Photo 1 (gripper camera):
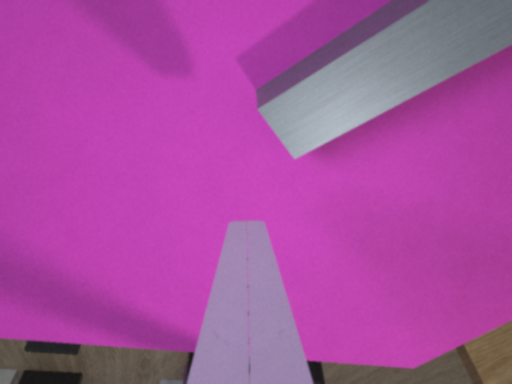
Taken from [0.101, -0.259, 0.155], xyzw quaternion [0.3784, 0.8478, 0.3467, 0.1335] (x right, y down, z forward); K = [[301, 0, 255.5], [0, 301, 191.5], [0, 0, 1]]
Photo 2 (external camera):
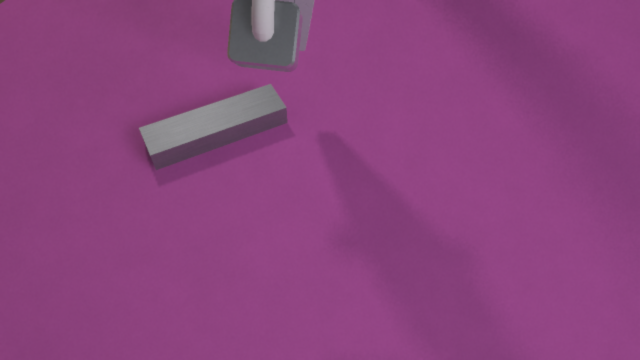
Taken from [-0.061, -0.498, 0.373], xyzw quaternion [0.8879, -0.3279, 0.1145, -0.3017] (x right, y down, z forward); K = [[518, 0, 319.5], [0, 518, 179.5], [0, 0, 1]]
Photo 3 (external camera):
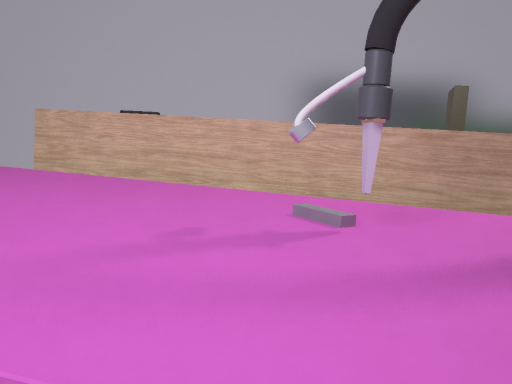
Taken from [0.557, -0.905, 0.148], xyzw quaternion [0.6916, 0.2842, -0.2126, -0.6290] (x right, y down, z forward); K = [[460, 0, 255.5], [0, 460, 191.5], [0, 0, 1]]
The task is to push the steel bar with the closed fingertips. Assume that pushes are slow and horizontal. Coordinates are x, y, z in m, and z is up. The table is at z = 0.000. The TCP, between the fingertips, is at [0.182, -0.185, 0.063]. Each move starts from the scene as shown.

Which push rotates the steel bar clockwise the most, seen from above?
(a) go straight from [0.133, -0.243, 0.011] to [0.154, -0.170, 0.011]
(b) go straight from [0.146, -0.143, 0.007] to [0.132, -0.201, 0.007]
(b)

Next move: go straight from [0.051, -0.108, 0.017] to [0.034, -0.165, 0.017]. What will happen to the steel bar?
It slides, and turns counterclockwise by about 20° (seen from above).

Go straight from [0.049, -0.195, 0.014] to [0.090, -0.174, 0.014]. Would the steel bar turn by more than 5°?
Yes

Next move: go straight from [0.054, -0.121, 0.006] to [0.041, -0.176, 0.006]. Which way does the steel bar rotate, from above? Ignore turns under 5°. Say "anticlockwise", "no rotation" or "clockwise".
anticlockwise

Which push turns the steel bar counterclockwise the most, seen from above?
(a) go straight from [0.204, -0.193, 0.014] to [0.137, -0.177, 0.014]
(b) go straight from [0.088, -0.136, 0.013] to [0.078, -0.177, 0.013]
(b)

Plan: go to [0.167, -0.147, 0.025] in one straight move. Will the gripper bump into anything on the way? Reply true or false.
false
